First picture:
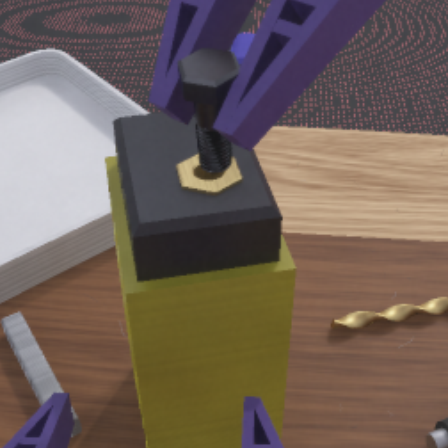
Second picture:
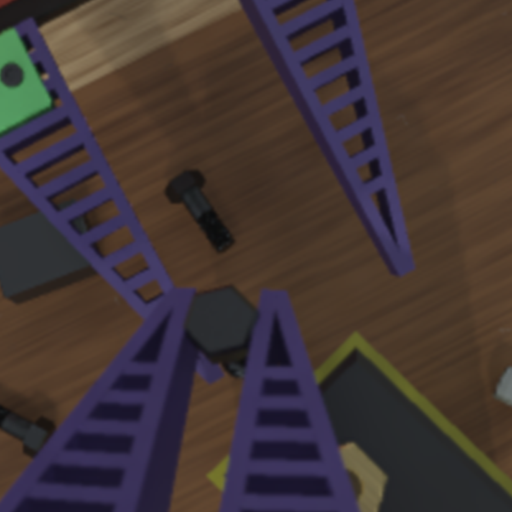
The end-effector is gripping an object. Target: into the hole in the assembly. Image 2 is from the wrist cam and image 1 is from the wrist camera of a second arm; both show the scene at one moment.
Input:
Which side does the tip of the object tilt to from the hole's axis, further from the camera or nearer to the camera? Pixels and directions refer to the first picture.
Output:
Further
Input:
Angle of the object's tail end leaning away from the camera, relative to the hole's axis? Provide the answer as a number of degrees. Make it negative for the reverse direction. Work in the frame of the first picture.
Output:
-8
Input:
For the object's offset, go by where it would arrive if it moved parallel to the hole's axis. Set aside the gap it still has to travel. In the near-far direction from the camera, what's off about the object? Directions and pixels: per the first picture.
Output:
It's too near the camera.
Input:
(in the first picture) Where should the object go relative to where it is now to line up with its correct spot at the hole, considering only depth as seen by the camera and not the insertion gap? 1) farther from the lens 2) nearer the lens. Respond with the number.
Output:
1
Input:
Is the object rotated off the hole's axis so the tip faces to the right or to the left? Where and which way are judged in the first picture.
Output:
Right
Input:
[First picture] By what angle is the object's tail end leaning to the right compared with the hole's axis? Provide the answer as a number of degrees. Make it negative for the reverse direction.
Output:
-3
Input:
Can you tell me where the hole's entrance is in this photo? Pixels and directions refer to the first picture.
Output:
[208, 170]
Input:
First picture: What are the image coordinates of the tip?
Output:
[215, 162]
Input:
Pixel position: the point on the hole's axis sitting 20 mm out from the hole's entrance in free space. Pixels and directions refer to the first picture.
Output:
[207, 90]
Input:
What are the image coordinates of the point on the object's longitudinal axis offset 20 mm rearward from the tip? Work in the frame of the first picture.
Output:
[209, 72]
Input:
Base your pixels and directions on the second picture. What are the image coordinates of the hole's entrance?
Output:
[341, 488]
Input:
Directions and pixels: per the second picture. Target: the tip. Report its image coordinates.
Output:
[240, 359]
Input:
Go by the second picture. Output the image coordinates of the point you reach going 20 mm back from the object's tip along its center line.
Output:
[221, 322]
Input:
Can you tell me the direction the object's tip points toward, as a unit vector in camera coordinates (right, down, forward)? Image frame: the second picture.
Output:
[0.01, 0.48, 0.87]
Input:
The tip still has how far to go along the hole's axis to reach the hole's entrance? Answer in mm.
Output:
19.1 mm
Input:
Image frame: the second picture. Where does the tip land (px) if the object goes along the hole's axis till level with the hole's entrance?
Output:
[251, 371]
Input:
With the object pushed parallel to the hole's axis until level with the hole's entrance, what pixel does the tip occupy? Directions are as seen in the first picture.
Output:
[216, 243]
